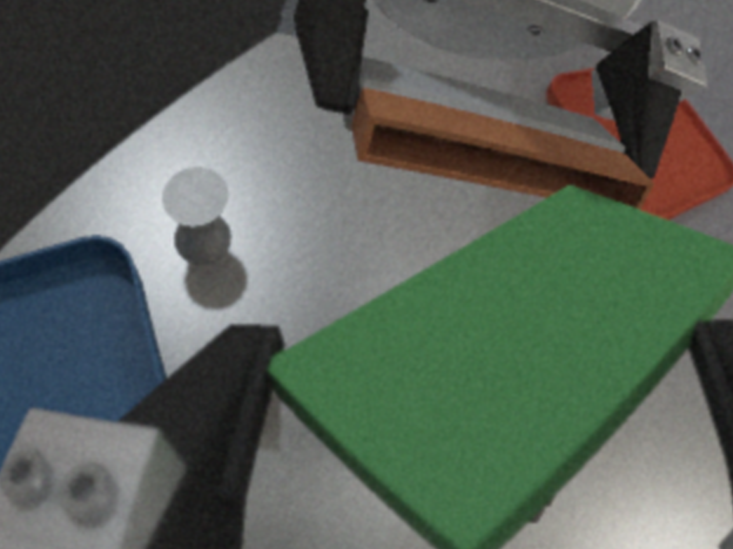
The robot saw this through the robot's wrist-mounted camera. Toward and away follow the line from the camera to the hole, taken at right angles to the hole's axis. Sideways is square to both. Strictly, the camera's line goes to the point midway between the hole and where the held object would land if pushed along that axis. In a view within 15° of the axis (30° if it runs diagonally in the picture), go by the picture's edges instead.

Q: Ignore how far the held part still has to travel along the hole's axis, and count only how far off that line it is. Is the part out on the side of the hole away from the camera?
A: No
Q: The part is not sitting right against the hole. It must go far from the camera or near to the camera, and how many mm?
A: Far from the camera, by 11.3 mm.
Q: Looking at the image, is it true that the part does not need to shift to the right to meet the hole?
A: No
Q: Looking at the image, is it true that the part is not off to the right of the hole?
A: Yes
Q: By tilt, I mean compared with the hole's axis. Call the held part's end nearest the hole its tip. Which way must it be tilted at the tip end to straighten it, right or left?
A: right
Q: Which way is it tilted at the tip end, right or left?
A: left
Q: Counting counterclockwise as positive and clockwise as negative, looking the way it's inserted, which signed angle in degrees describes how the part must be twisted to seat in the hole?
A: -21°
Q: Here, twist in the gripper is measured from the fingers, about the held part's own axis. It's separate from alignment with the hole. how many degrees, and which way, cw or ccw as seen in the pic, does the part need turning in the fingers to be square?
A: 4° cw
